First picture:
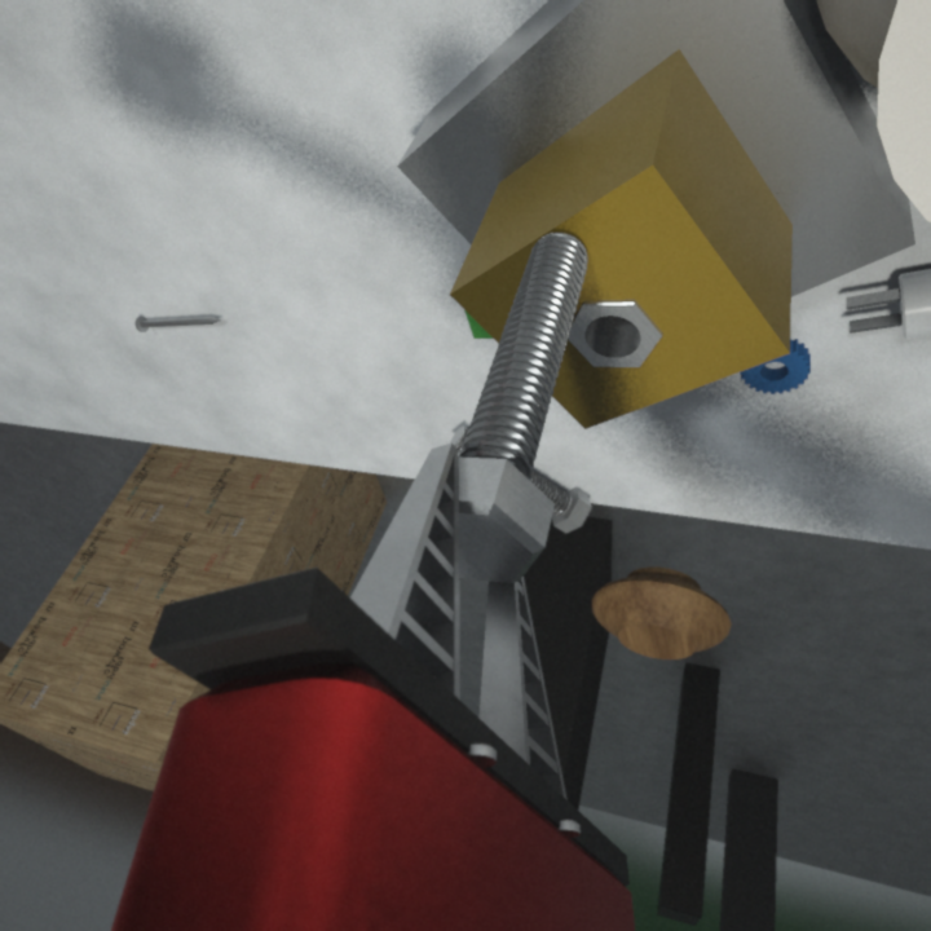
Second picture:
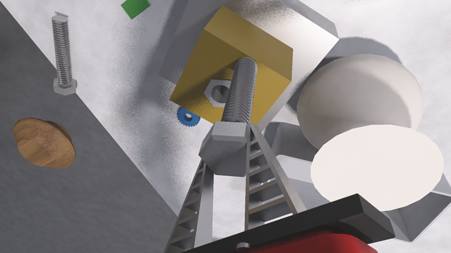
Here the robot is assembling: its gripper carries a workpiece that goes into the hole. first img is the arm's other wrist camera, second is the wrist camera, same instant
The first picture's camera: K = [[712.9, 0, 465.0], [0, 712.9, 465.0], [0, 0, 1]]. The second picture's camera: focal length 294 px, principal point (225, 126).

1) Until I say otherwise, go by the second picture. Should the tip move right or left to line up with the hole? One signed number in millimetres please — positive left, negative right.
10.4
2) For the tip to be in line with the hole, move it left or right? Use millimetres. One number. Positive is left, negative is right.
10.4
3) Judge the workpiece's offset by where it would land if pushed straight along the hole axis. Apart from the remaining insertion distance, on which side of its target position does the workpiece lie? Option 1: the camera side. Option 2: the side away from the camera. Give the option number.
1
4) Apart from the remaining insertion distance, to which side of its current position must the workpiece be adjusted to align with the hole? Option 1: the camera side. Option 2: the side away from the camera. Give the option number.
2
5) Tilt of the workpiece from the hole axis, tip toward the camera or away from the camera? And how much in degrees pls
Away, 1.2 degrees
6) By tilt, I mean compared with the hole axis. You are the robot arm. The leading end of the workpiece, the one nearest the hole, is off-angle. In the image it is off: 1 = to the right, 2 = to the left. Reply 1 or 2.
2
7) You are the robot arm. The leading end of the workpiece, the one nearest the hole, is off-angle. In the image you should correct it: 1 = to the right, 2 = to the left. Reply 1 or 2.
1
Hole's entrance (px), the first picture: (612, 337)
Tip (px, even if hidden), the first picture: (560, 257)
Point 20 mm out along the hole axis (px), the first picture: (601, 384)
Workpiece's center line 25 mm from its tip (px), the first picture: (542, 312)
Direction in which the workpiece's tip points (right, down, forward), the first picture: [0.26, -0.74, 0.62]
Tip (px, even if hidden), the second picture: (246, 66)
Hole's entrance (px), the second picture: (221, 94)
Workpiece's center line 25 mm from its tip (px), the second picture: (243, 83)
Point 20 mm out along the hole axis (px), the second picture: (215, 108)
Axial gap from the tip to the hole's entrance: 0.6 mm
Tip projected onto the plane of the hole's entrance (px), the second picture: (246, 66)
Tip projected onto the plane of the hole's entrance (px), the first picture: (560, 255)
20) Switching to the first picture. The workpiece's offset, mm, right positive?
-20.4 mm
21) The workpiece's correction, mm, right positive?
20.4 mm
